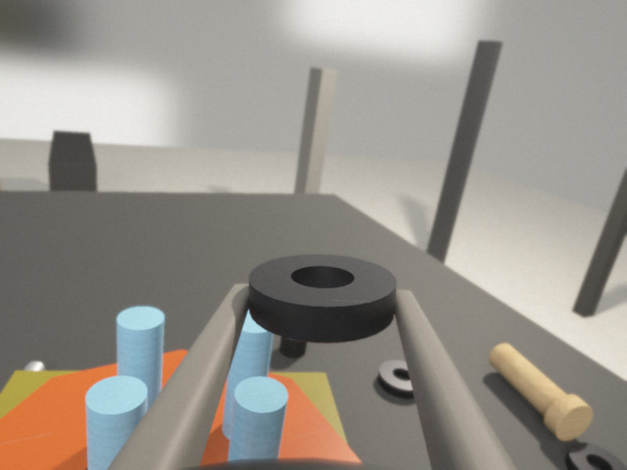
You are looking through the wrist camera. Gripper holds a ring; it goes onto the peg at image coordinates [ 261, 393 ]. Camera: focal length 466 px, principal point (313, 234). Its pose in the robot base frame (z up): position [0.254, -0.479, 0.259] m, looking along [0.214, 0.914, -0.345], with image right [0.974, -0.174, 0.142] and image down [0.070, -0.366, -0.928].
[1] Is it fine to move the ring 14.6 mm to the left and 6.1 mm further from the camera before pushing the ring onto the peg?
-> Not yet. Tilt the ring's upper end 6.8 degrees to the right and 4.9 degrees nearer to the camera, pivoting on its bottom. Then make that move, and guide it straight on.
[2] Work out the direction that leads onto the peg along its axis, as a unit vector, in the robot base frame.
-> [0.00, 0.00, -1.00]
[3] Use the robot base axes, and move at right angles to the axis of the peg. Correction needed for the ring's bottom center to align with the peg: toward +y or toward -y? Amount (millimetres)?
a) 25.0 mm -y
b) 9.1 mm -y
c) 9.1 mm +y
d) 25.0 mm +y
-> c
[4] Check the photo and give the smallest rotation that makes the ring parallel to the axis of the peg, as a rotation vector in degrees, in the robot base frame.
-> [6, 6, 0]
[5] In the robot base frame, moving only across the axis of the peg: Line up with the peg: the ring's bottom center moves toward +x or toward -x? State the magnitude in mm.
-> -x, 12.9 mm
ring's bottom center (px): (321, 308)
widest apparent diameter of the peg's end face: 53 px
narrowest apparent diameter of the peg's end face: 36 px
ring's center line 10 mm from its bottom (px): (322, 276)
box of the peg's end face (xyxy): [234, 376, 288, 412]
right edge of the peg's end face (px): (287, 397)
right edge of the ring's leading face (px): (393, 311)
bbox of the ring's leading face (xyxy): [249, 282, 394, 343]
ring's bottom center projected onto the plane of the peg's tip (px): (303, 412)
